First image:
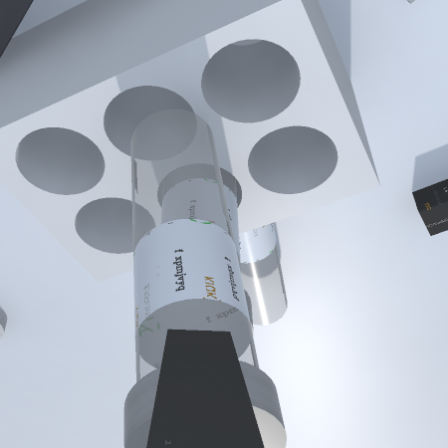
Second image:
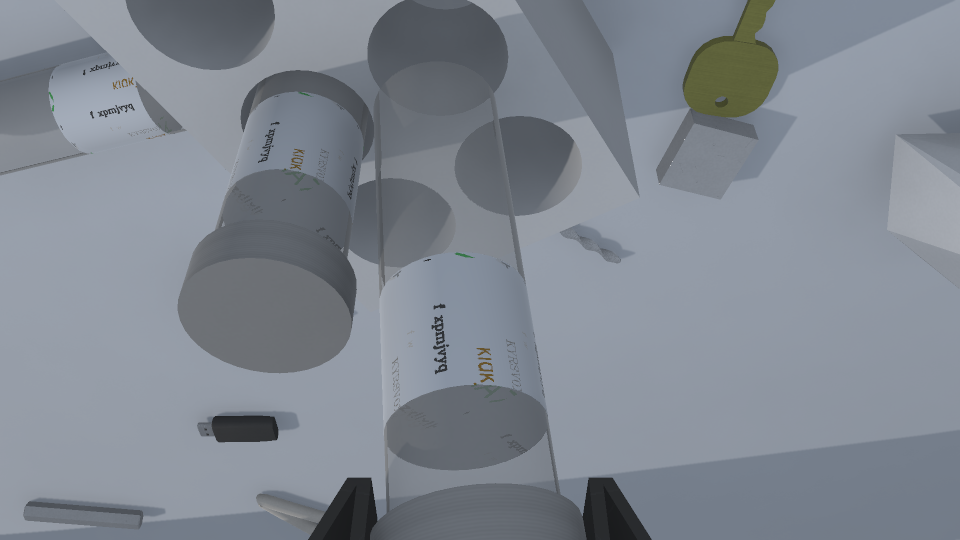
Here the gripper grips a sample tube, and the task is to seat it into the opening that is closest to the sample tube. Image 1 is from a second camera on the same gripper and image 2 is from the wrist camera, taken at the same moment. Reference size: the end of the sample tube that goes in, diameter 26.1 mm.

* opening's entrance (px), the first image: (150, 125)
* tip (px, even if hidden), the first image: (172, 143)
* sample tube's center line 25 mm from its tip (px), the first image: (177, 192)
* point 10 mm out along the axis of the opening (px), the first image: (148, 144)
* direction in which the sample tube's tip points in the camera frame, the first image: [-0.08, -0.64, 0.77]
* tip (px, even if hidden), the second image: (434, 108)
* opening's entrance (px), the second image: (437, 58)
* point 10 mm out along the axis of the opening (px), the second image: (436, 84)
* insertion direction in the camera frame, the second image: [0.00, -0.70, 0.71]
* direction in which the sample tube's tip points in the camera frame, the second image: [-0.10, -0.76, 0.65]
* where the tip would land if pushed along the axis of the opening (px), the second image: (436, 87)
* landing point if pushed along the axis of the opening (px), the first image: (173, 127)
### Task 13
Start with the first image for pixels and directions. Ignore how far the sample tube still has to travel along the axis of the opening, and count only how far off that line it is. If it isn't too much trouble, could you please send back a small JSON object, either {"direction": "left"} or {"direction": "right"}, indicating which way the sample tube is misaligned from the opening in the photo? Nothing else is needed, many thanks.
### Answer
{"direction": "right"}
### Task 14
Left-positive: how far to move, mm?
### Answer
7 mm
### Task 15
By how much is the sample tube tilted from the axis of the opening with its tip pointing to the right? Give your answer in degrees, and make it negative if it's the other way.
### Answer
-4.8
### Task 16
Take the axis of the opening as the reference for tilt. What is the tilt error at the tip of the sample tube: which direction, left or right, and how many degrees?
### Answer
Left, 4.8°
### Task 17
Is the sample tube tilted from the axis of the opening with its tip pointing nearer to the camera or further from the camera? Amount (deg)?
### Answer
5.6 degrees further
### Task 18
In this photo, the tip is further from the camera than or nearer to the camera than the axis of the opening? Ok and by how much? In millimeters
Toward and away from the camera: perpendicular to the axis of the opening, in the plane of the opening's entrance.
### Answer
0 mm
